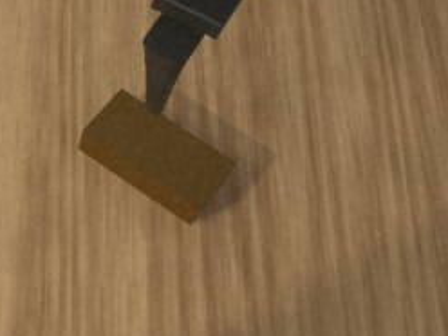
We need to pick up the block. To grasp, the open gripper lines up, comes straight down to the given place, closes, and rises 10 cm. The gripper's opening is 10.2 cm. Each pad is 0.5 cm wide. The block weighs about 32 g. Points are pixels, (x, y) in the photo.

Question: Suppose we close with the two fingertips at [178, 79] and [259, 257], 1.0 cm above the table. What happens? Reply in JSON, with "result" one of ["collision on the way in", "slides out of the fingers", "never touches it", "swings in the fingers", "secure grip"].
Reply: {"result": "slides out of the fingers"}
